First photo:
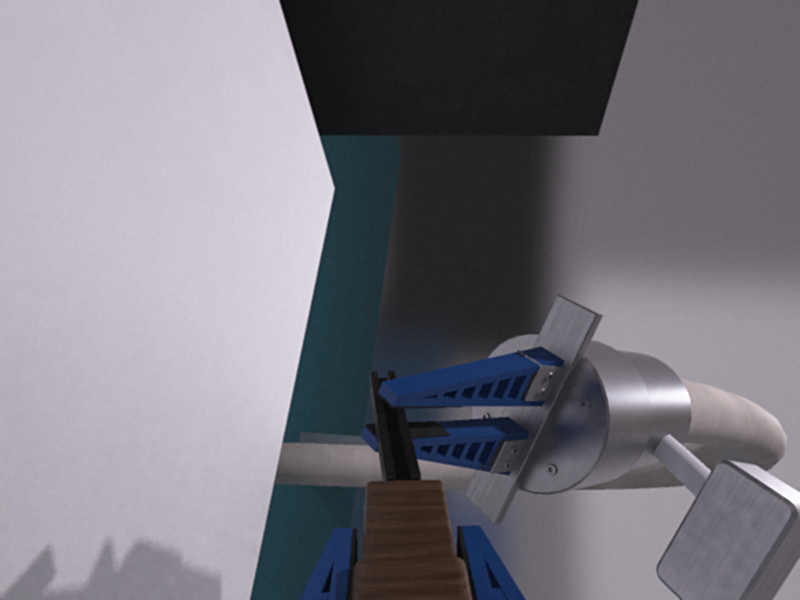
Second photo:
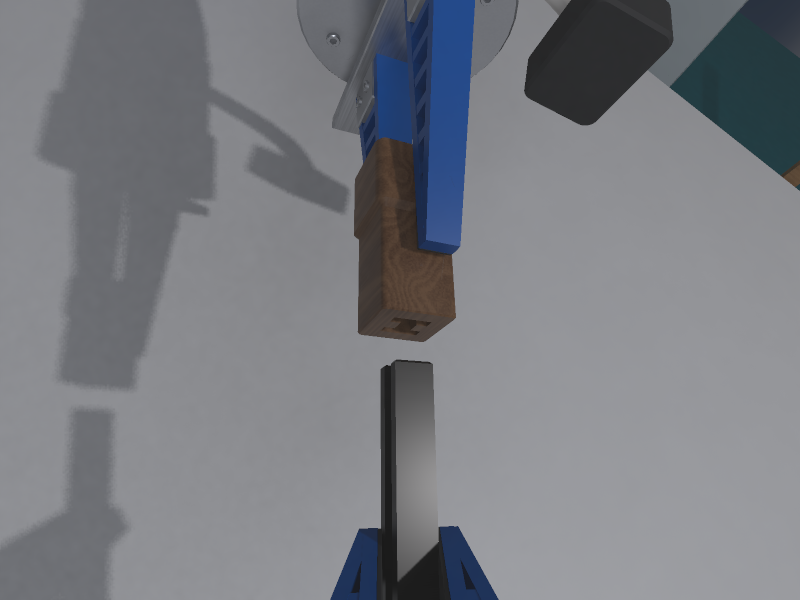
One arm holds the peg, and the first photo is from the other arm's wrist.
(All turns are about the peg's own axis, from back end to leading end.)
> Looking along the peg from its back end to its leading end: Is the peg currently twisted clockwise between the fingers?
yes
